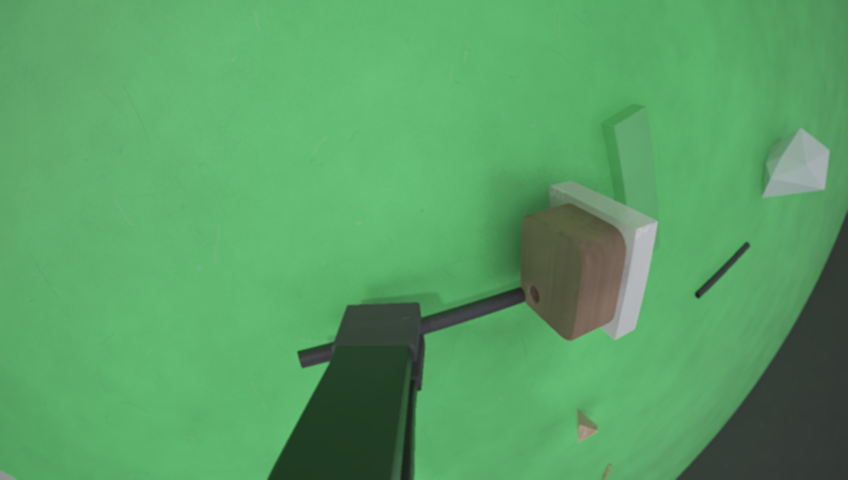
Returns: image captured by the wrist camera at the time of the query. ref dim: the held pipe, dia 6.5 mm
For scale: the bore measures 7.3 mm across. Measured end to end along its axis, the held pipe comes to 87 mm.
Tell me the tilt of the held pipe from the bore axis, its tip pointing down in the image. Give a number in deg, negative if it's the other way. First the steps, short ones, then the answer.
Tip at [521, 294]
50 mm back along its center line: [401, 332]
If it were straight, that would be at [401, 335]
The difference has a component of 3.4 px up in the image
At about 2.79 px/mm, that's 3.4 / 2.79 = 1.2 mm
Its rear end leans asin(1.2 / 50) = 1° that way, so its tip points down in the image
Answer: 1
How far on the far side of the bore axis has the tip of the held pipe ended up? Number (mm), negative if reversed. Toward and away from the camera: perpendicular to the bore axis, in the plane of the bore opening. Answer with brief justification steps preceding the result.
Tip at [521, 294], bore at [533, 294]
Gap along the axis ≈ 7.1 mm
Pushed straight in, it lands at [535, 289]
Its miss has a component of 3.9 px closer to the camera
Scale that way ≈ 1.19 px/mm
Offset = 3.9 / 1.19 = 3.3 mm
Answer: -3.3
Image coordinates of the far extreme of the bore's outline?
[529, 295]
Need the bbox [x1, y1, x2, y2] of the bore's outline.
[528, 285, 538, 302]
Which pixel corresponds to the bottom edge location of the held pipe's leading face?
[523, 302]
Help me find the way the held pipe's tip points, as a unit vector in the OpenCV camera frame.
[0.93, -0.22, 0.29]
